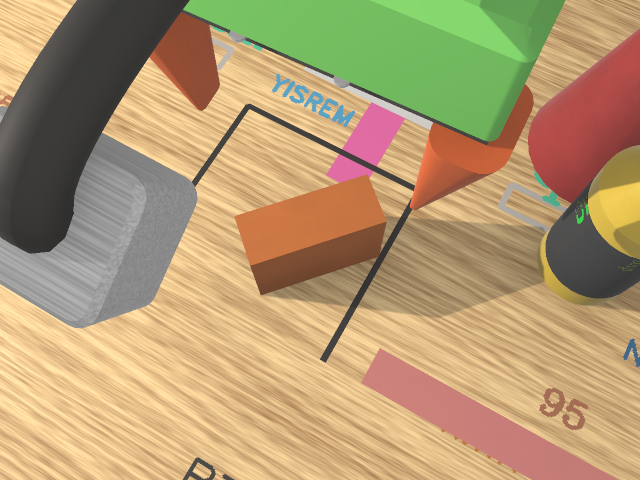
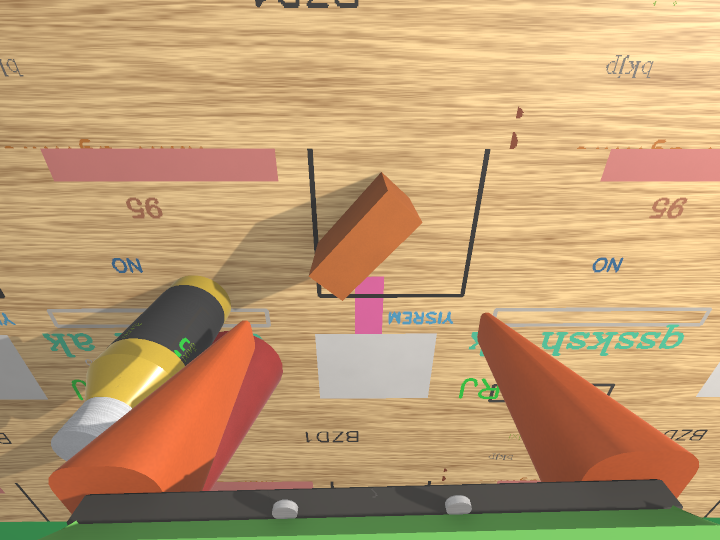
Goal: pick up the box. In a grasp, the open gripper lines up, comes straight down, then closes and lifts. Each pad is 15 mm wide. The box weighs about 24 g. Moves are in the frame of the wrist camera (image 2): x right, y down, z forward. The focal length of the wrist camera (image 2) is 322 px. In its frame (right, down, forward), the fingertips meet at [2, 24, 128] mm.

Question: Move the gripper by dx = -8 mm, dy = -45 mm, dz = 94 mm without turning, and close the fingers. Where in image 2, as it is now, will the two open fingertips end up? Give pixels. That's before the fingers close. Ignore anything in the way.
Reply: [286, 241] and [416, 236]

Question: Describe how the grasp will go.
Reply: It's held firmly, and lifts cleanly.

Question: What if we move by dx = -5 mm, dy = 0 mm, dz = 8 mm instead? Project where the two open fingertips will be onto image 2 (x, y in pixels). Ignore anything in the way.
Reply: [247, 329] and [459, 323]

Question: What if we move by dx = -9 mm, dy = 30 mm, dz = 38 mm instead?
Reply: [259, 377] and [433, 372]

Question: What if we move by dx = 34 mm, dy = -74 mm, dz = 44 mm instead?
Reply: [344, 180] and [512, 174]

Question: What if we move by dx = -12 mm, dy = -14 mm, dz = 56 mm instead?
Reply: [264, 289] and [421, 284]
